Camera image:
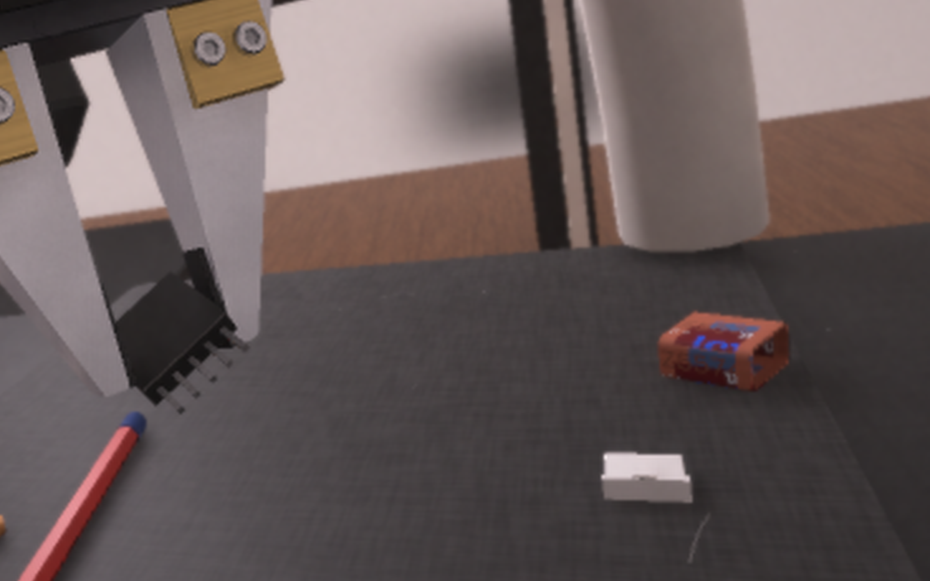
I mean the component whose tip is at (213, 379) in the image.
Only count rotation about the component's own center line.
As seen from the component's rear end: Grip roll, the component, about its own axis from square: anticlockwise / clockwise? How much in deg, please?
27 deg clockwise

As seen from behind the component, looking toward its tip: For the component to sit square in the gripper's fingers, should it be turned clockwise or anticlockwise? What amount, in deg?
27 deg anticlockwise
